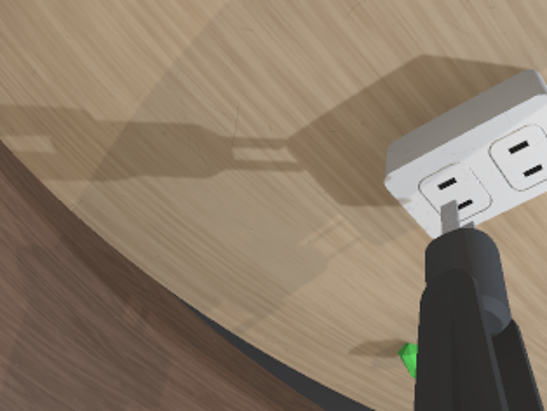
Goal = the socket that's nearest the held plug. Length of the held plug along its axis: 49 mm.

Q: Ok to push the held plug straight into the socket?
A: Yes. It's lined up and straight, so slide it straight in.
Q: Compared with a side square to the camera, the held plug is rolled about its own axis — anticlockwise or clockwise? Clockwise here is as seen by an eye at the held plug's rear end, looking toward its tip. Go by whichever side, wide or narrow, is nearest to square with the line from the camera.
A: Anticlockwise
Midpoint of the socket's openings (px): (455, 194)
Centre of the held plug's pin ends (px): (457, 214)
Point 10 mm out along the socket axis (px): (457, 211)
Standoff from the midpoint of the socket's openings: 11 mm
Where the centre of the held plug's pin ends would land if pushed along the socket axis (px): (455, 194)
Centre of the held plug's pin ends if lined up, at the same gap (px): (457, 214)
